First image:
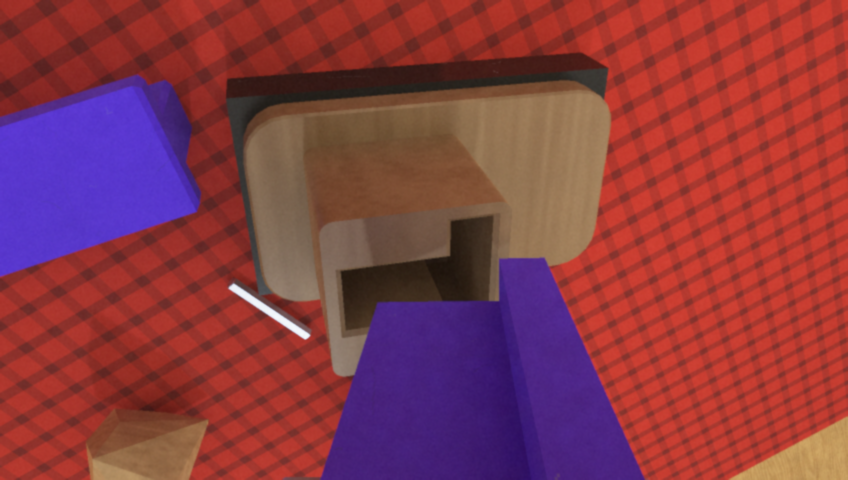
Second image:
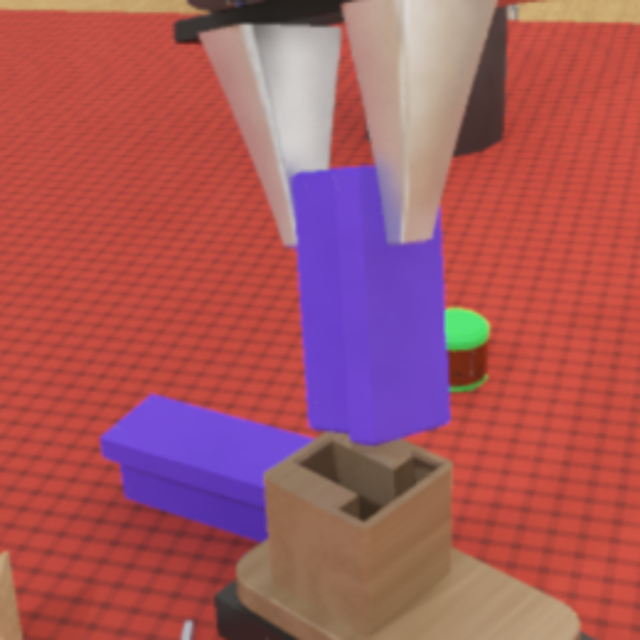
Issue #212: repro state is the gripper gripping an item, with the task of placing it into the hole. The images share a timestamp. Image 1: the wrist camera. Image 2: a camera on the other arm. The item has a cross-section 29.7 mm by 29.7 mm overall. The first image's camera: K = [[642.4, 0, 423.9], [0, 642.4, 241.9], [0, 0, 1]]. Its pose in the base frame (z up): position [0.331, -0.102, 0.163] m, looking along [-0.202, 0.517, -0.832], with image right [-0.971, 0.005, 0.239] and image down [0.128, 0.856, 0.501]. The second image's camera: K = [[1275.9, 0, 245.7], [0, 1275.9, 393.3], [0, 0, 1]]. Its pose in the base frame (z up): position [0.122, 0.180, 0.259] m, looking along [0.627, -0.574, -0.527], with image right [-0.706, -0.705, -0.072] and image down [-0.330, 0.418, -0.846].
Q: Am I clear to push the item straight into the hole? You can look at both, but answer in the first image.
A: Not yet. Swing the item's back end 10.0° right and 20.2° farther from the camera, pivoting on its tip. Shift the item 4.1 mm left and 1.5 mm closer to the camera. Then slide it straight in.
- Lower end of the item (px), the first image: x=460, y=334
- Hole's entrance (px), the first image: x=419, y=293
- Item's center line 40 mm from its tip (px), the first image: x=463, y=466
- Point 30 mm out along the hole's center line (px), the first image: x=462, y=398
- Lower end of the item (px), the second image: x=369, y=430
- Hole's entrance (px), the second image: x=357, y=469
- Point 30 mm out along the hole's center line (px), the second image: x=354, y=373
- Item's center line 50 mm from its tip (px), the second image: x=357, y=236
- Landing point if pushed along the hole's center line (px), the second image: x=370, y=475
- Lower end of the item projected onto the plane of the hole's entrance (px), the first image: x=440, y=290

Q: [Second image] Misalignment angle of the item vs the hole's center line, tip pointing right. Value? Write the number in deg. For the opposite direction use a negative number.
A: 1.7
